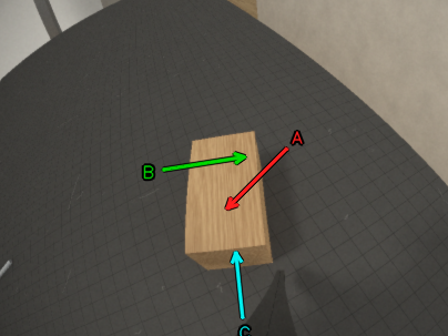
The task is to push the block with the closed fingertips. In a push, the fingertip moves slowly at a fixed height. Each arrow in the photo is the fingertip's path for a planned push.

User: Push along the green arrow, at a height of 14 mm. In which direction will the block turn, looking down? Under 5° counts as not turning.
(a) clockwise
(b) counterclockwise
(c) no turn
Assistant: a

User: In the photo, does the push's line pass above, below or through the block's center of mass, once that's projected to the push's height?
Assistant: Above it

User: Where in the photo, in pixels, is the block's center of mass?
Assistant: [229, 200]

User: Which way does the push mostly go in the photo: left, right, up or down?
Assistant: right

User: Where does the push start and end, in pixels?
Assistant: From [163, 169] to [244, 156]
